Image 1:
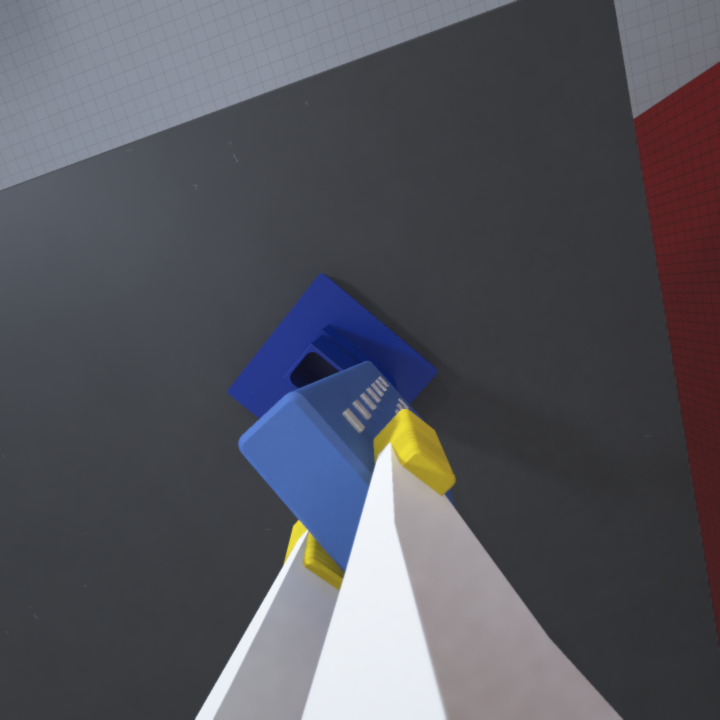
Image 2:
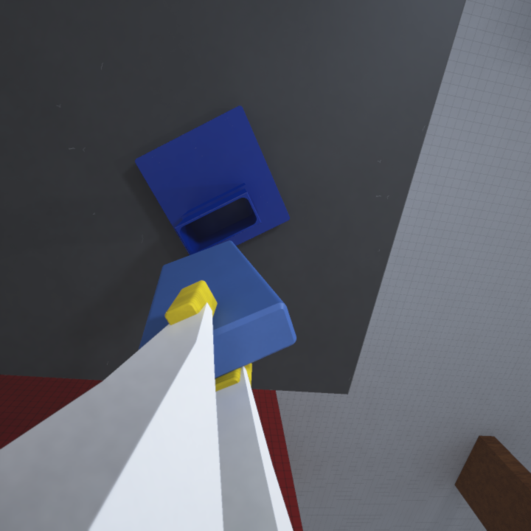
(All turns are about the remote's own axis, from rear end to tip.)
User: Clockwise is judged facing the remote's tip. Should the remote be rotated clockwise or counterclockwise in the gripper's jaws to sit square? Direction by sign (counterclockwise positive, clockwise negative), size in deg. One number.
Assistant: -7
